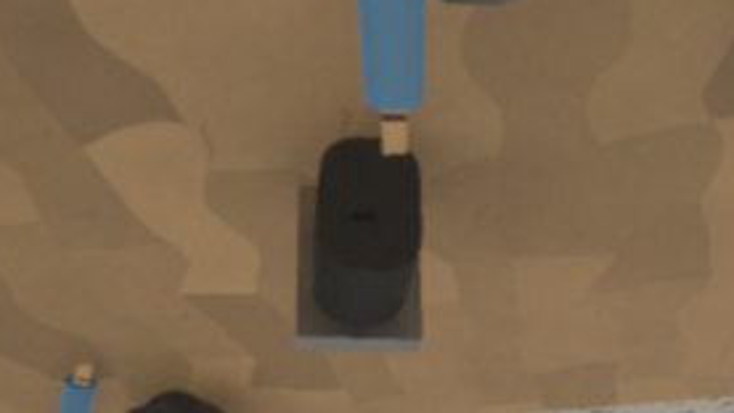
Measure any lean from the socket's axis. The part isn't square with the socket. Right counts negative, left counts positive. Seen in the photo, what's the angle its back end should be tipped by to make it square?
-7°
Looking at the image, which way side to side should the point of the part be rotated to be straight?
Left
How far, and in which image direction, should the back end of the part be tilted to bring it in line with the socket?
7° to the right
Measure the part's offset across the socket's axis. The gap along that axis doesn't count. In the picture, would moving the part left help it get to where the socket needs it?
Yes
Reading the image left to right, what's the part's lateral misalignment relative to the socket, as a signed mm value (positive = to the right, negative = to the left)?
+3 mm
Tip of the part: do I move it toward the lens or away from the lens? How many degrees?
Toward the lens, 2°
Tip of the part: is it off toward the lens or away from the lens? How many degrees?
Away from the lens, 2°
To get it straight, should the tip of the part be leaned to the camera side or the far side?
Lean it 2° to the camera side.
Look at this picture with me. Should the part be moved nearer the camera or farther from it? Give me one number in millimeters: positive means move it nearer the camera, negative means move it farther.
+1 mm
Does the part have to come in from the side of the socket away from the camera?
Yes
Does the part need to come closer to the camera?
Yes.
